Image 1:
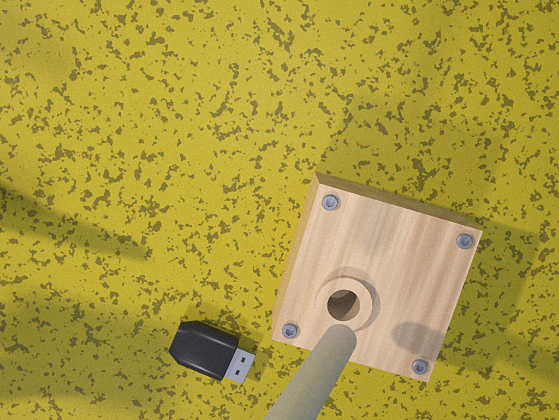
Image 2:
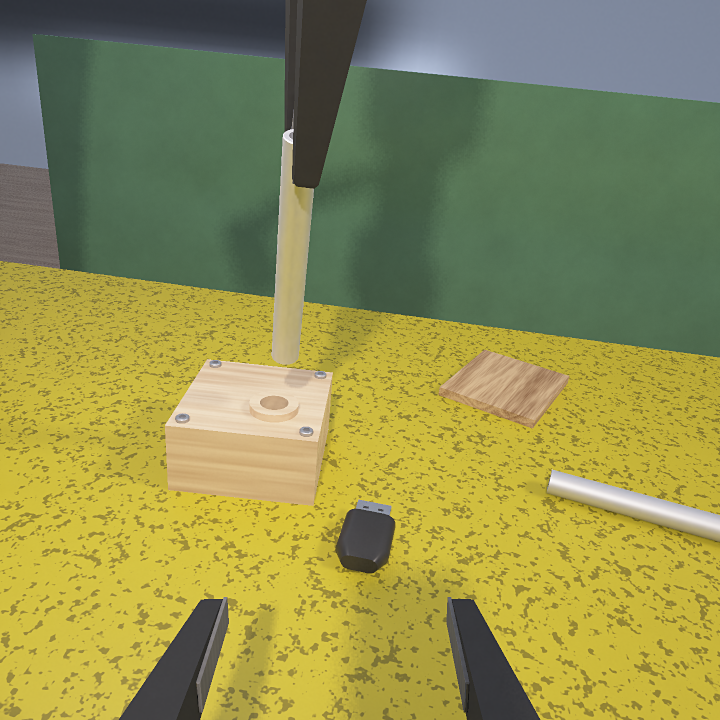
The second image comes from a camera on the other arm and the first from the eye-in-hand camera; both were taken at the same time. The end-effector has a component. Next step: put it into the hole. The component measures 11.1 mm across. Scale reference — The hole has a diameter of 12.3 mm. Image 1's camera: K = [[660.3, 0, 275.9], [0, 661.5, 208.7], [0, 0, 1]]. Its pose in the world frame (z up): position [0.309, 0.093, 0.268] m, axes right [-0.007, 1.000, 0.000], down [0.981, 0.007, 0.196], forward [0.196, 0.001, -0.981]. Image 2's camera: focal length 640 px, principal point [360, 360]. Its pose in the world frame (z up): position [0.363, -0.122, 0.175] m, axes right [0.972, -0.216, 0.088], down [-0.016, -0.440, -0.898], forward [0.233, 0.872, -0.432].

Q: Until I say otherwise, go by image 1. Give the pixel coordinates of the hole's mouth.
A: [343, 305]
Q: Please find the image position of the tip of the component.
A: [340, 339]
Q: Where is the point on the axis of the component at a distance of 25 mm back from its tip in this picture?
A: [322, 369]
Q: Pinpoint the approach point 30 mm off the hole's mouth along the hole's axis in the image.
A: [352, 336]
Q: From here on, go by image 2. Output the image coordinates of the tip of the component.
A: [285, 355]
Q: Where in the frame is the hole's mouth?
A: [274, 402]
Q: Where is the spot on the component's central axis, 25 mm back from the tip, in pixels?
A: [288, 308]
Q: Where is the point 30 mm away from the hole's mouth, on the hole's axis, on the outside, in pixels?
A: [276, 339]
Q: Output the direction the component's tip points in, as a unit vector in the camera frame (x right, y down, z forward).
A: [-0.13, 0.72, 0.69]
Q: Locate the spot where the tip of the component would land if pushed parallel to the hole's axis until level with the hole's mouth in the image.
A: [283, 406]
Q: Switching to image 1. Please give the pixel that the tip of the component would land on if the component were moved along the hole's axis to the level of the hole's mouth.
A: [334, 314]
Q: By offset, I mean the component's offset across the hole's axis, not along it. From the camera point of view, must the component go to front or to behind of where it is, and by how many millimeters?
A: To front, 2.4 mm
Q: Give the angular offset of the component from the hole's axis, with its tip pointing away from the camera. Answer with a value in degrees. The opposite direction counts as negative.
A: 6.2
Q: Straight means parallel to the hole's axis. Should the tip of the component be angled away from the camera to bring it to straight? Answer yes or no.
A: no
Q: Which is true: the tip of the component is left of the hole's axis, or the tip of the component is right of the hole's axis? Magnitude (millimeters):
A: 4.2 mm left
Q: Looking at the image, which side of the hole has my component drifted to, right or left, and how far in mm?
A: Left, 4.2 mm
